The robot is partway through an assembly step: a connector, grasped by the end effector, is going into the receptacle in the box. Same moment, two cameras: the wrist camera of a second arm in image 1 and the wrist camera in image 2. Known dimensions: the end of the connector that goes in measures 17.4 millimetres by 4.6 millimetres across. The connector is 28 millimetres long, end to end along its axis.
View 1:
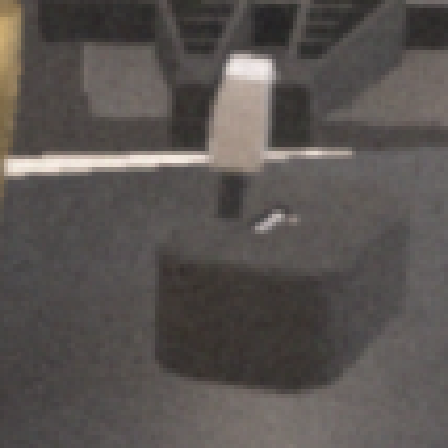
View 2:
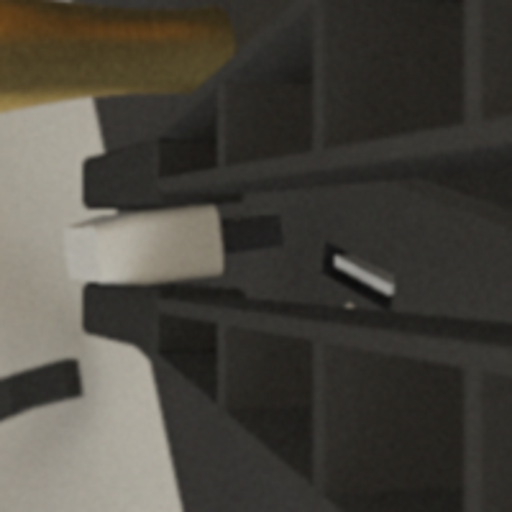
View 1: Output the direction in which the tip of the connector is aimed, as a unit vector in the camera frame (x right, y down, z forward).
[-0.14, 0.90, 0.41]
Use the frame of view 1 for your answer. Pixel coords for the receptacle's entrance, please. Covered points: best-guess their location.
(269, 218)
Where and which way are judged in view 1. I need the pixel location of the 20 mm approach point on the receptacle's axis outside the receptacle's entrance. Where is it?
(273, 122)
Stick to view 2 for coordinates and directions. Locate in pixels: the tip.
(256, 230)
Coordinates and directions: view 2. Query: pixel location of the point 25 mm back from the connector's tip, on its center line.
(98, 251)
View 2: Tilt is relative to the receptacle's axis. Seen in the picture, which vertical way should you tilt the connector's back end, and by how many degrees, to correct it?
Up, 5°
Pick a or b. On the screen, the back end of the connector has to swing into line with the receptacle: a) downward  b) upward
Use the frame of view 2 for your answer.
b
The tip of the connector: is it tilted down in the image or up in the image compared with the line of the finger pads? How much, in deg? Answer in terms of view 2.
up, 7°
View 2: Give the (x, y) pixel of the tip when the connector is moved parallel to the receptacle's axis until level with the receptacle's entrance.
(296, 229)
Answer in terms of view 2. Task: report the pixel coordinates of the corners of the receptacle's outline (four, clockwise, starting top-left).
(325, 240), (394, 276), (390, 312), (321, 273)
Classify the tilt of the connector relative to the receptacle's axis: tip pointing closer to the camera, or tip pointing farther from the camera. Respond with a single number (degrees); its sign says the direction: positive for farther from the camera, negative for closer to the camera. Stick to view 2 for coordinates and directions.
-2
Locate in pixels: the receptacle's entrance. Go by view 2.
(356, 274)
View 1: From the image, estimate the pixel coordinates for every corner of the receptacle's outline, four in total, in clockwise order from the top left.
(243, 227), (272, 206), (294, 209), (266, 230)
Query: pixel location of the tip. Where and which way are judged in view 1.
(232, 206)
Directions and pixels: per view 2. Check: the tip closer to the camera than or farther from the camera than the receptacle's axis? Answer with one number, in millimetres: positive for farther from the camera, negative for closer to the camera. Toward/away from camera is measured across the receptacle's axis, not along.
+16.1
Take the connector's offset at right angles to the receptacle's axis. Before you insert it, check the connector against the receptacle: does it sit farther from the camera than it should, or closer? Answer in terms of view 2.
Farther
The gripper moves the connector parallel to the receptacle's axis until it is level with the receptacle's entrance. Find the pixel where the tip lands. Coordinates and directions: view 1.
(231, 238)
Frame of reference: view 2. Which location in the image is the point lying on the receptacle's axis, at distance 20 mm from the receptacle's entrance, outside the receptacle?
(220, 281)
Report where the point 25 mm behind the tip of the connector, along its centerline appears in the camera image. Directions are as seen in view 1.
(247, 81)
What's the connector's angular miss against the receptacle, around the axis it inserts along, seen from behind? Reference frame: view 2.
15 degrees counterclockwise
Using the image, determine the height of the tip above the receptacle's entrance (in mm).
6.6 mm
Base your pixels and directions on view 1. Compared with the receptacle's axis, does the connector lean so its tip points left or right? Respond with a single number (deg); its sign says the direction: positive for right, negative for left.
-5
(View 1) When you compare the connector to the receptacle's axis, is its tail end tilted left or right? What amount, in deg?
right, 5°
